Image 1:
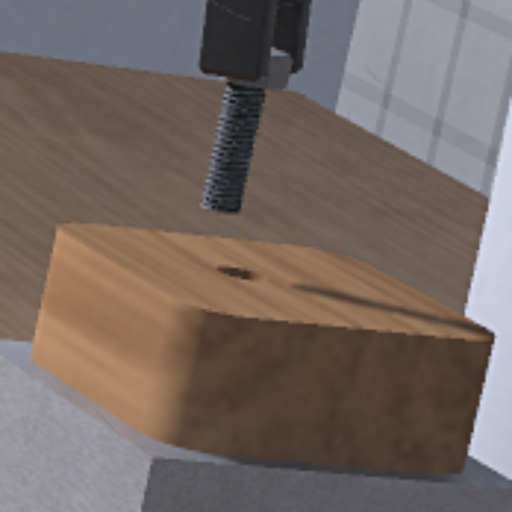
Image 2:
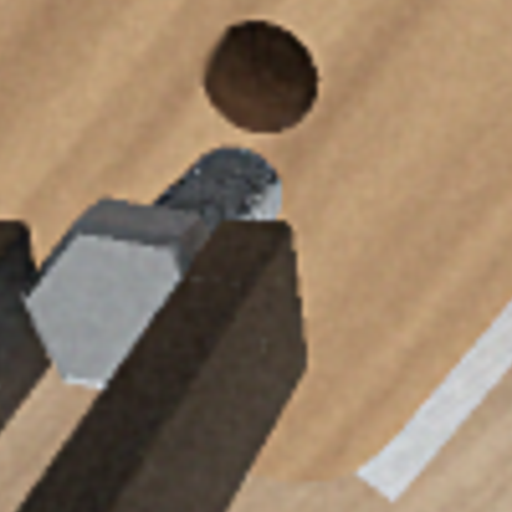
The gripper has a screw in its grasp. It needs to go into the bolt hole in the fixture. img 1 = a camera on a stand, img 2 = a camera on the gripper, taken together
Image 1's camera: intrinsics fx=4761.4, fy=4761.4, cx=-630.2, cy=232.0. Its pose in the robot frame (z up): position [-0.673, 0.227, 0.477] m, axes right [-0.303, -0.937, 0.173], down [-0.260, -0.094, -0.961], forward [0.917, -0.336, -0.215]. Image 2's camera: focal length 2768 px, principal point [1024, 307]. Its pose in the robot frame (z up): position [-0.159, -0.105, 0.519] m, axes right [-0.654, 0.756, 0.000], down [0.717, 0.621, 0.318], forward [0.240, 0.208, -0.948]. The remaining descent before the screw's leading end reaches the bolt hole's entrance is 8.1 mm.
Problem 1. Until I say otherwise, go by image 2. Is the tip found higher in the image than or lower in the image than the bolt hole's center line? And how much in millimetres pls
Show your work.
Tip at [236, 190], bolt hole at [260, 77]
Gap along the axis ≈ 8.1 mm
Pushed straight in, it lands at [270, 155]
Its miss has a component of 77.9 px toward the bottom of the picture
Scale that way ≈ 15.27 px/mm
Offset = 77.9 / 15.27 = 5.1 mm
Answer: 5.1 mm lower

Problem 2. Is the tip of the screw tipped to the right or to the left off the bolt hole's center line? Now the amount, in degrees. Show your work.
Tip at [236, 190]
20 mm back along its center line: [137, 292]
If it were straight, that would be at [137, 292]
The difference has a component of 0.0 px to the left
At about 18.37 px/mm, that's 0.0 / 18.37 = 0.0 mm
Its tail end leans asin(0.0 / 20) = 0° that way
Answer: 0°
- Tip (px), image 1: [220, 209]
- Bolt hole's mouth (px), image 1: [241, 273]
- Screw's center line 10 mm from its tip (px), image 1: [235, 141]
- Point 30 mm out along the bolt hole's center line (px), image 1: [287, 68]
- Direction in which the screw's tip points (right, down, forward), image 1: [-0.17, 0.96, 0.22]
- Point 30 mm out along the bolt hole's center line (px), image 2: [112, 212]
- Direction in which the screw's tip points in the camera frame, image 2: [0.00, -0.32, 0.95]
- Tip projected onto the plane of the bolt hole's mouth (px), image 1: [208, 264]
